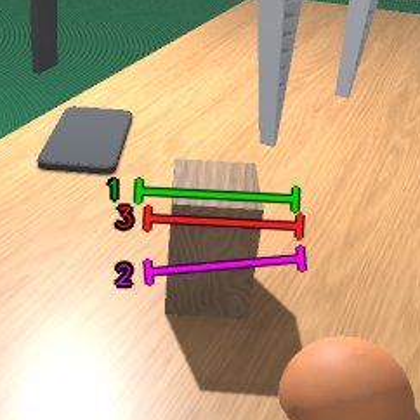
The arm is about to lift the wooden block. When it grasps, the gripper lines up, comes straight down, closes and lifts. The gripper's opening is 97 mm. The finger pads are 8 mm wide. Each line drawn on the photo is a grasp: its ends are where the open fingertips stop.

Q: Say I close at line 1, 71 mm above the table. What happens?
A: It's held firmly, and lifts cleanly.
